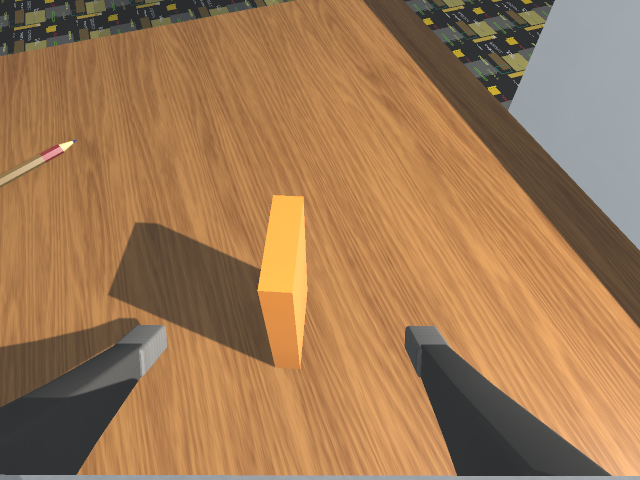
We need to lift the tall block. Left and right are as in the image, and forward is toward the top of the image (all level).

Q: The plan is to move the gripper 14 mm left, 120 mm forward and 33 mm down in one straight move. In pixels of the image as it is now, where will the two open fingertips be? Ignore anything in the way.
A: (202, 141) and (341, 141)

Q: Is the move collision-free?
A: Yes

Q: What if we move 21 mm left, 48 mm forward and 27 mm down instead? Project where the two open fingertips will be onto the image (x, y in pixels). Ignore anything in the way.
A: (156, 253) and (329, 253)

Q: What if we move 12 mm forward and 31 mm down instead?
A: (196, 340) and (388, 340)

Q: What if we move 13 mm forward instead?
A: (175, 297) and (400, 297)

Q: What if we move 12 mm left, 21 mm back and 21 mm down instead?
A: (133, 427) and (362, 428)

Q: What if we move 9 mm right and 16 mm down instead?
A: (209, 356) and (425, 357)

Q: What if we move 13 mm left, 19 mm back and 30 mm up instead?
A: (52, 361) and (376, 362)

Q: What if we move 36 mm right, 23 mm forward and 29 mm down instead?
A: (293, 310) and (480, 310)

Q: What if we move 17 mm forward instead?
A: (177, 287) and (398, 287)
